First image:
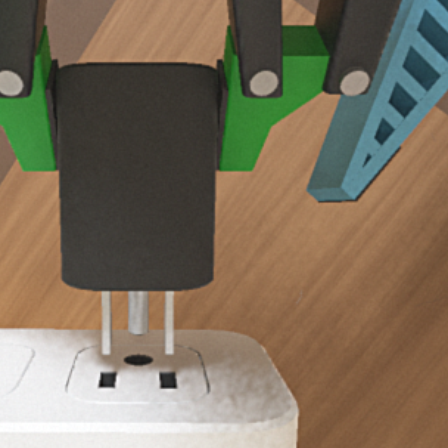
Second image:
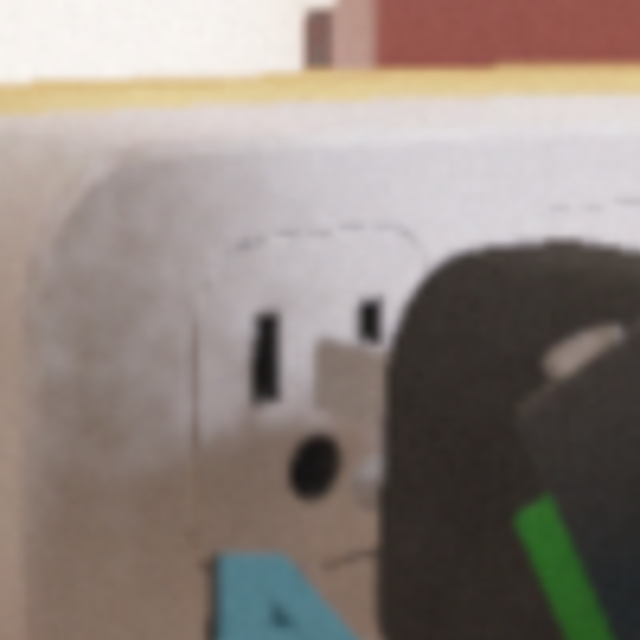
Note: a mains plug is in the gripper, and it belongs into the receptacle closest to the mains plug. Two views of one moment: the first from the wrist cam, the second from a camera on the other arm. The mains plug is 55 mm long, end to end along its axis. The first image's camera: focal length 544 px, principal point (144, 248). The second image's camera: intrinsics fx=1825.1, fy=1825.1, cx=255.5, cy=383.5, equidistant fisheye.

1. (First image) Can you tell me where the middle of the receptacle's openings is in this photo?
(138, 370)
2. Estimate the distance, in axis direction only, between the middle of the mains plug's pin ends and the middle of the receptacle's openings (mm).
6.6
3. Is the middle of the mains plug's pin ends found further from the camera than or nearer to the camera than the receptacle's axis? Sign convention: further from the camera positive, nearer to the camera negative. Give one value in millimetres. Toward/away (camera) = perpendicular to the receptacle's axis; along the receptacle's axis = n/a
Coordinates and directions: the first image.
-0.1
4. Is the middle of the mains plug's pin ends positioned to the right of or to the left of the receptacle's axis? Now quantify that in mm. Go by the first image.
0.0 mm
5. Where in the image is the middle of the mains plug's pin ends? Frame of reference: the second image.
(368, 418)
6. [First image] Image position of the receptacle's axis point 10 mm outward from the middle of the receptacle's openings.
(138, 326)
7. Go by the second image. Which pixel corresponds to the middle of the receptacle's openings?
(317, 404)
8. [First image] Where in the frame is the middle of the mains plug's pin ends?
(138, 341)
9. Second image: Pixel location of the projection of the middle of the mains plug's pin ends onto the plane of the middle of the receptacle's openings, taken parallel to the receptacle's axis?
(317, 403)
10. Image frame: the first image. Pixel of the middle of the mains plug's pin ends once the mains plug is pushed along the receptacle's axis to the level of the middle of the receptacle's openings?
(138, 370)
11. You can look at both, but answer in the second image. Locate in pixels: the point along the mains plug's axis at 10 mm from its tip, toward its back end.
(451, 441)
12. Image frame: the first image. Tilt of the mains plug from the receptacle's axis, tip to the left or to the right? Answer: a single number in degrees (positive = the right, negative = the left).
0
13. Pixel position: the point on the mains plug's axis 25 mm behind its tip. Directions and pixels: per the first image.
(138, 227)
